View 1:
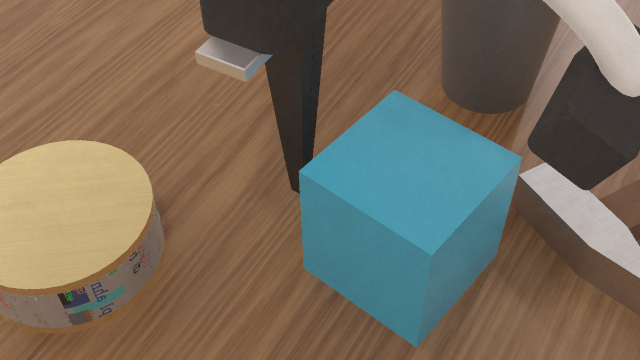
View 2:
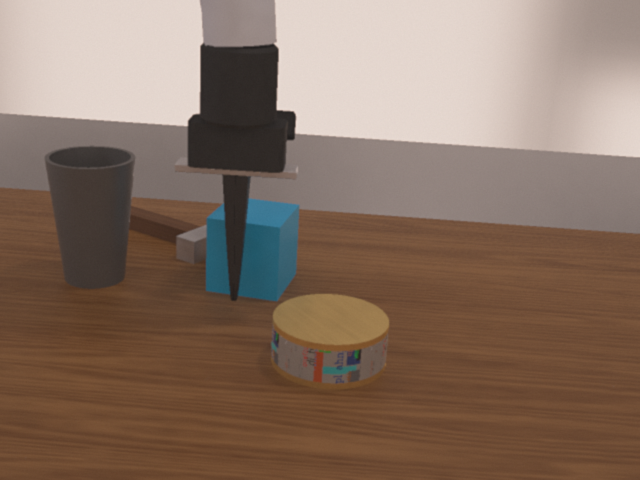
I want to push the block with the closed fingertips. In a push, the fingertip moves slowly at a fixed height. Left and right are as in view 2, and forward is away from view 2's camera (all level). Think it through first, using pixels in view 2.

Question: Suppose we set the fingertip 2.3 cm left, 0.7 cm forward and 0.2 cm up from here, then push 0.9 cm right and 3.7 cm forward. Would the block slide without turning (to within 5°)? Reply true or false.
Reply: Center of mass: (253, 247)
Path: (207, 292) to (222, 275)
Looking along the push, its line passes 2.1 cm left of the center of mass.
Pushing on the left turns it clockwise.
Answer: false
